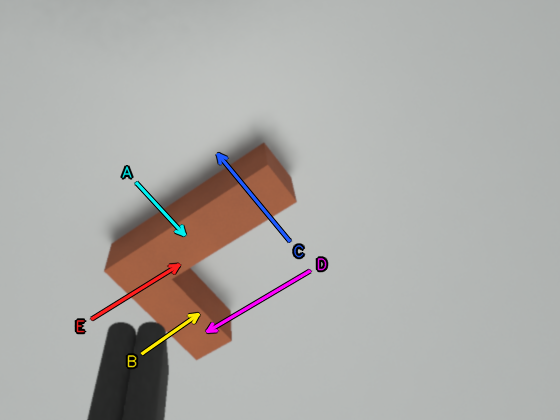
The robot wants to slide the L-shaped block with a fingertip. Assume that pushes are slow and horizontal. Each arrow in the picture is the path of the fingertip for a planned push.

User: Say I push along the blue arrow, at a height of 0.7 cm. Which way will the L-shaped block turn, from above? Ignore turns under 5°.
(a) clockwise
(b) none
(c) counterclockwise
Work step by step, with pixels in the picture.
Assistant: The push goes from (289, 240) to (218, 154).
In the picture, it goes mostly up.
The center of mass is at (193, 254). Projected to the push's height, it's at (193, 249).
The push's line passes right of the center of mass.
Pushing up, right of the center of mass, turns it counterclockwise.
Answer: c
